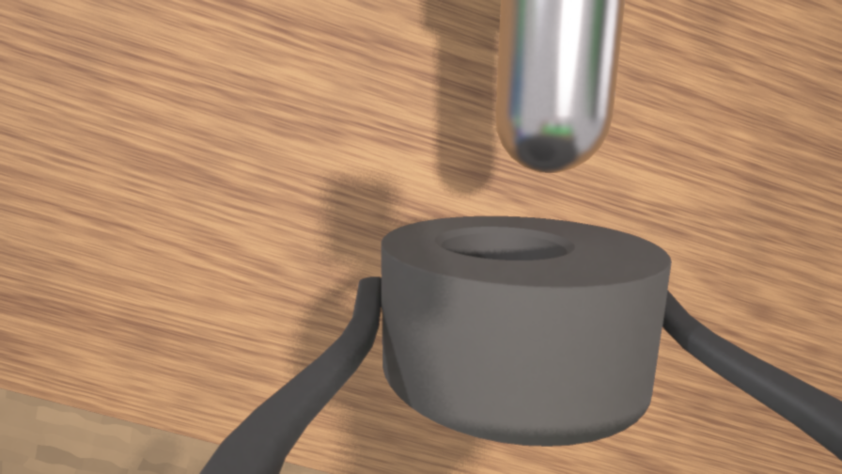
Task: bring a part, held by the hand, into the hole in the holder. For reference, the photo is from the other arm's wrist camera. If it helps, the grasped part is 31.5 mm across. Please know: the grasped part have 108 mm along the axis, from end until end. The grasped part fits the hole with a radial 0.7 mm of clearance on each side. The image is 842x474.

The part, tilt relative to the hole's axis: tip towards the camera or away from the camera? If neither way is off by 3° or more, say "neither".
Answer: neither

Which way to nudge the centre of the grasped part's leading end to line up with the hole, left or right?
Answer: Left

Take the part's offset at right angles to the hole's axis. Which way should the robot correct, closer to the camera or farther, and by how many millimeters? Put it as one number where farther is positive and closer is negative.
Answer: -18 mm

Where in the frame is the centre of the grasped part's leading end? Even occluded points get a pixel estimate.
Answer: (548, 171)

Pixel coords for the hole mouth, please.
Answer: (503, 241)

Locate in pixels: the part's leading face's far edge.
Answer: (547, 171)

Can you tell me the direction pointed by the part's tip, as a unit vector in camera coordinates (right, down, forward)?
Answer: [-0.01, 0.97, 0.23]

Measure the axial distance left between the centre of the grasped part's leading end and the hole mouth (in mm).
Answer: 17 mm

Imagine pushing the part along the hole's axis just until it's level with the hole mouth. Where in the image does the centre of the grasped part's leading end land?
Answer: (543, 229)
